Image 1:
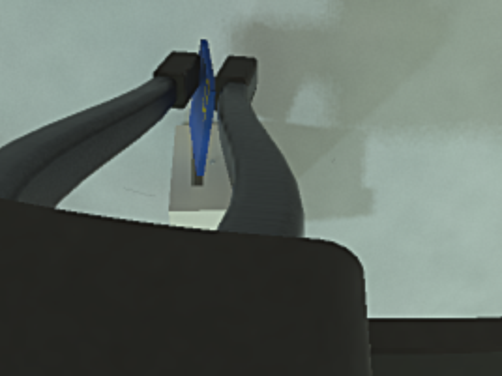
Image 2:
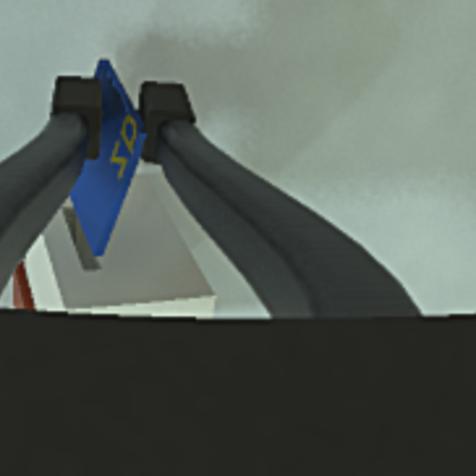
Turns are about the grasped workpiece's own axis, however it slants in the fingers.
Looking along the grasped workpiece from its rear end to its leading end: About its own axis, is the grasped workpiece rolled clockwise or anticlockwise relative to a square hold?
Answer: Anticlockwise

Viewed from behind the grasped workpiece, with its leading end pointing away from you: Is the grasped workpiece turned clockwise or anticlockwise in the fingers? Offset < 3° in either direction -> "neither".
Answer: Anticlockwise

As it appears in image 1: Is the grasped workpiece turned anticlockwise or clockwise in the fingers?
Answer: Anticlockwise
